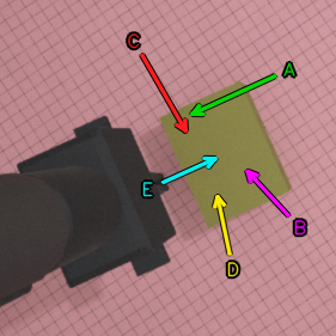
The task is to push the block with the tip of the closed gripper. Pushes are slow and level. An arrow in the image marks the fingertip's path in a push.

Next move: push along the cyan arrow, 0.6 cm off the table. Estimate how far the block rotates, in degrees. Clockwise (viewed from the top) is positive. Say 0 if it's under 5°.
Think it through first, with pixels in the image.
The push goes from (163, 182) to (215, 158).
In the image, it goes mostly right.
The center of mass is at (228, 153).
The push's line passes through the center of mass.
Pushing right, through the center of mass, slides it with almost no turn.
Answer: 0
